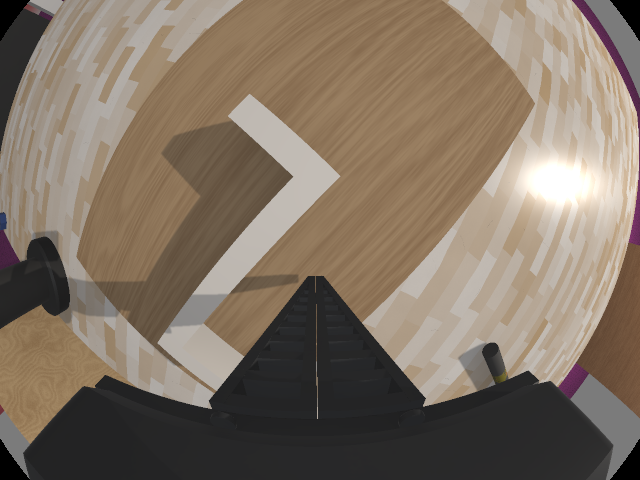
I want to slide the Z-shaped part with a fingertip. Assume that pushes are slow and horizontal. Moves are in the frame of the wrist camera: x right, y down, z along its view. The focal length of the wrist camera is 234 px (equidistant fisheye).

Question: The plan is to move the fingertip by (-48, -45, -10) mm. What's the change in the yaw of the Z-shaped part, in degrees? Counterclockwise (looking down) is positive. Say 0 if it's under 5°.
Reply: 26
